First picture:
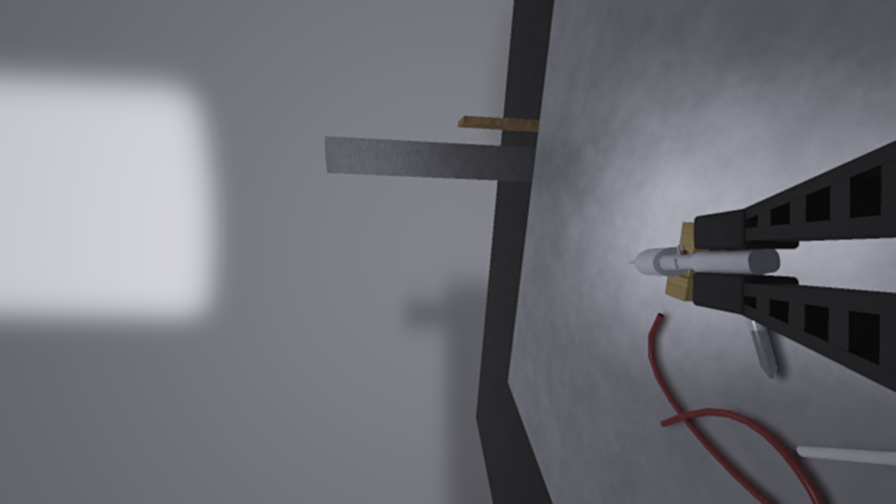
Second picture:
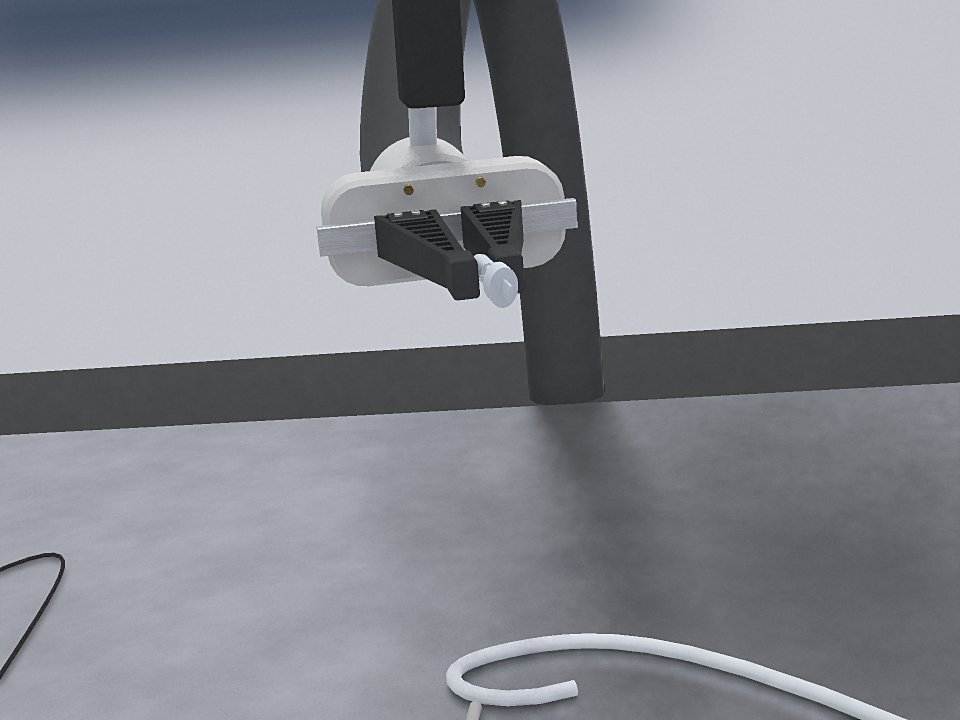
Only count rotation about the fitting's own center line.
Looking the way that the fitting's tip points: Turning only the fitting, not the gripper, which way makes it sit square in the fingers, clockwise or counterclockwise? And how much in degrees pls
clockwise, 10°

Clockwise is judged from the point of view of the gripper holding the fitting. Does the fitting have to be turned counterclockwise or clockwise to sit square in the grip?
clockwise
